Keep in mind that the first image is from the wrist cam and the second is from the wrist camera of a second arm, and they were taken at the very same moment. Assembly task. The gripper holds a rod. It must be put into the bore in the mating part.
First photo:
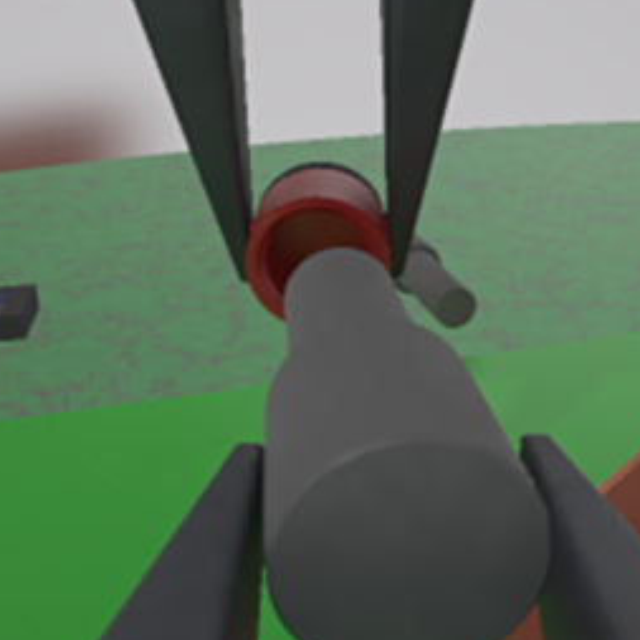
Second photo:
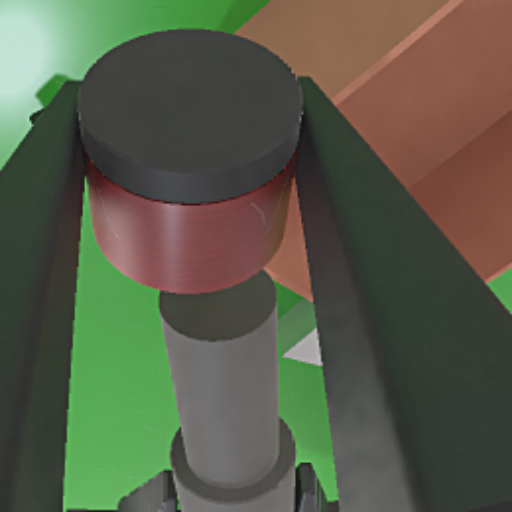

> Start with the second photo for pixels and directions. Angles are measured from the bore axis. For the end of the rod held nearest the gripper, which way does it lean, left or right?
right

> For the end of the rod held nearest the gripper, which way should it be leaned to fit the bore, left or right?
left

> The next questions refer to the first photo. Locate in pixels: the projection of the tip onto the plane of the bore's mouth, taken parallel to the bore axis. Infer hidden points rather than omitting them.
(341, 259)

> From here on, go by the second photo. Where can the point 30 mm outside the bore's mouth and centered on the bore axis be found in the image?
(188, 323)

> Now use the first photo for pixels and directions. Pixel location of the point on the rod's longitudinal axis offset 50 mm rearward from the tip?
(370, 414)

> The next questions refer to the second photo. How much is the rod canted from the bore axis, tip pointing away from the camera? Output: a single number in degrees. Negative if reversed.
8

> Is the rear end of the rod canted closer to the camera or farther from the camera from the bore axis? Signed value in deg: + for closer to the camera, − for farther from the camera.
8

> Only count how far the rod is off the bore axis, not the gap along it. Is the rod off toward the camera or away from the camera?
toward the camera

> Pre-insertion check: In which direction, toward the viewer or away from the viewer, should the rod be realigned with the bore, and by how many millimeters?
Away from the viewer, 1 mm

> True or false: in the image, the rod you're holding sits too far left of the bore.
False

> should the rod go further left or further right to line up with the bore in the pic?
further left

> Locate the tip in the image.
(217, 296)

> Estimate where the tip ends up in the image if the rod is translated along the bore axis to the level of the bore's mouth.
(222, 219)

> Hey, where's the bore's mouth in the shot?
(189, 214)

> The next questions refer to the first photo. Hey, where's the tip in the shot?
(340, 302)

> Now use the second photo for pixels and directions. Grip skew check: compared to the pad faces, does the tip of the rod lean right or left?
Left

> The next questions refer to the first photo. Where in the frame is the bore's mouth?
(317, 265)

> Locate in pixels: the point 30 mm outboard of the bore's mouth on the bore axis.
(311, 334)
